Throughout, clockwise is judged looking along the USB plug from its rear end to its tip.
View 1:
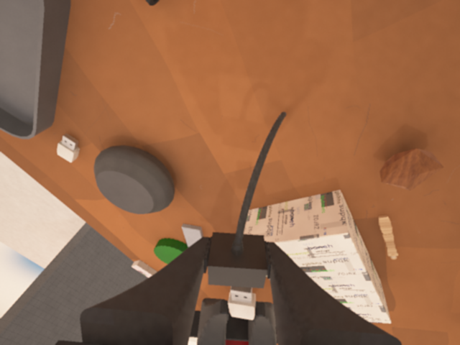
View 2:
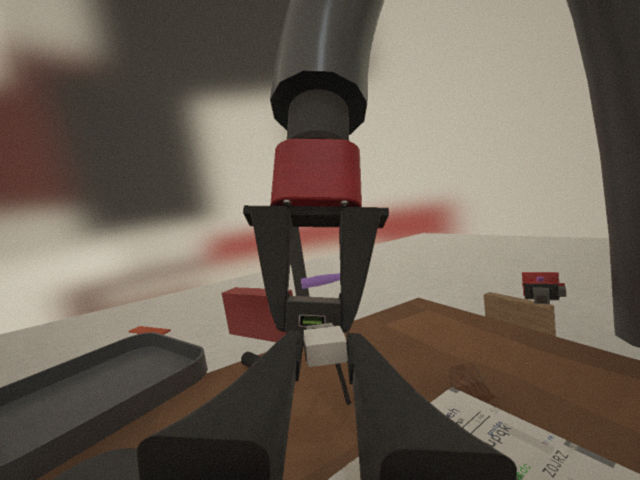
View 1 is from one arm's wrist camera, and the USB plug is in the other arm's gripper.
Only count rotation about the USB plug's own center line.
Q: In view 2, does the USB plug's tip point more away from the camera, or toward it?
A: Away

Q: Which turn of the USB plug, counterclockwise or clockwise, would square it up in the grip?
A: Clockwise
